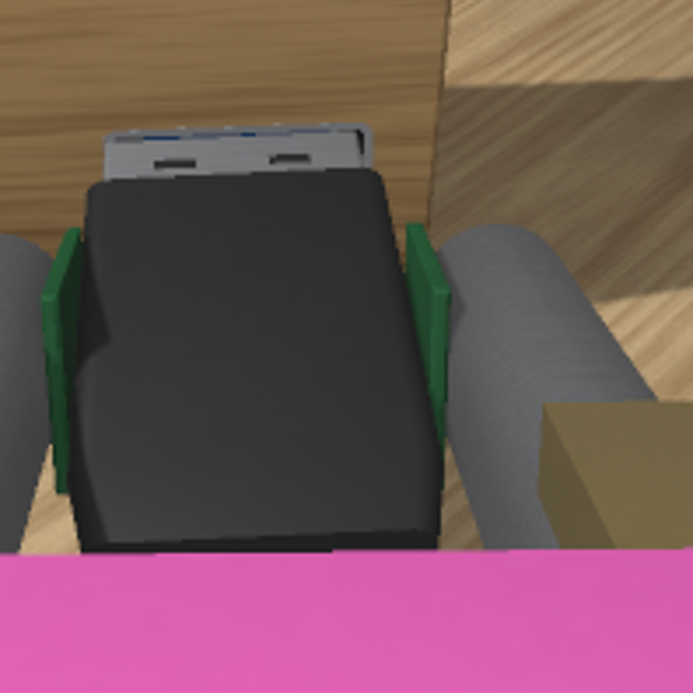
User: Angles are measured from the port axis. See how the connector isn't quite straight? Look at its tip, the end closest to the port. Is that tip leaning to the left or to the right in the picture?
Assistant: Left
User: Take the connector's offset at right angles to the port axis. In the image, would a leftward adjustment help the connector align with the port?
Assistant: No
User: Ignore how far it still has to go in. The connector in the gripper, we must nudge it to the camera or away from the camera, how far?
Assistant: Away from the camera, 2 mm.
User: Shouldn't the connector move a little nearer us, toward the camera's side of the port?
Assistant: No
